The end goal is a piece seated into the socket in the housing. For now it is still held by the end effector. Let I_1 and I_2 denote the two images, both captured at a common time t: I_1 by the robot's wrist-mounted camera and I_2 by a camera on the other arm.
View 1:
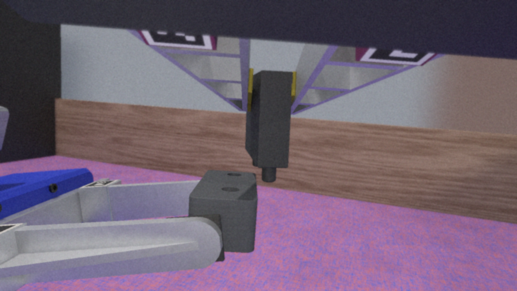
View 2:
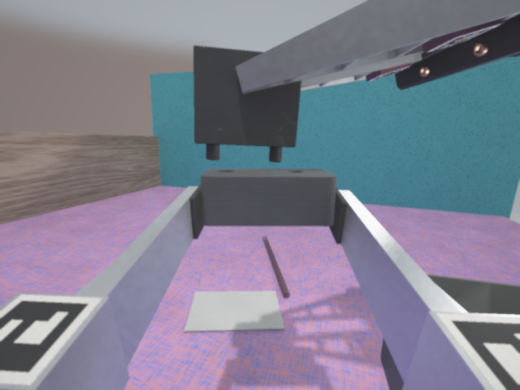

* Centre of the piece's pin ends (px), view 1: [262, 172]
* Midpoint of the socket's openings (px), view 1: [232, 181]
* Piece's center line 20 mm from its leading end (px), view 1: [264, 132]
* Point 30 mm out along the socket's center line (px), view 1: [236, 116]
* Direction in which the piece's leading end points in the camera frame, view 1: [-0.04, 0.99, 0.15]
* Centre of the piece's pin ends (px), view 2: [244, 160]
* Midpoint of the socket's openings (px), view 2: [260, 171]
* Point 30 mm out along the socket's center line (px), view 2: [261, 98]
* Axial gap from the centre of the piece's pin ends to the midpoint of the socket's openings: 3.5 mm
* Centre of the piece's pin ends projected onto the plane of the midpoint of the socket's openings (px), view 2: [244, 167]
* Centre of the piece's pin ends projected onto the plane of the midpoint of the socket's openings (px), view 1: [262, 179]
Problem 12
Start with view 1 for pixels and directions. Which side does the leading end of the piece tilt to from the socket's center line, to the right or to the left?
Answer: Right
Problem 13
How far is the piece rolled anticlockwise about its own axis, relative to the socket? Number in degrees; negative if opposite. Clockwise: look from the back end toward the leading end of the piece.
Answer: 7
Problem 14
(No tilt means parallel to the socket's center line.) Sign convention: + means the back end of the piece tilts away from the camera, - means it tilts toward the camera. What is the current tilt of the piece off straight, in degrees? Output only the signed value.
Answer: -2
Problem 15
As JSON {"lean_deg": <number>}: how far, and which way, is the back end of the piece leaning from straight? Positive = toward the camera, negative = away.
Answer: {"lean_deg": 2}
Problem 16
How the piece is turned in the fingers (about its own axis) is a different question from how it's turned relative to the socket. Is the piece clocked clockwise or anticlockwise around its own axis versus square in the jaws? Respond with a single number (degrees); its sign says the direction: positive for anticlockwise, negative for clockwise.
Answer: 7
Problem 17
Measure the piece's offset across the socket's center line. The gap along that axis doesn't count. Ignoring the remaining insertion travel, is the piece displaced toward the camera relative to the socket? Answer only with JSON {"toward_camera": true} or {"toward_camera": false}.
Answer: {"toward_camera": false}
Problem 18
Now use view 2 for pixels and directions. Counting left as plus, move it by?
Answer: -7.5 mm
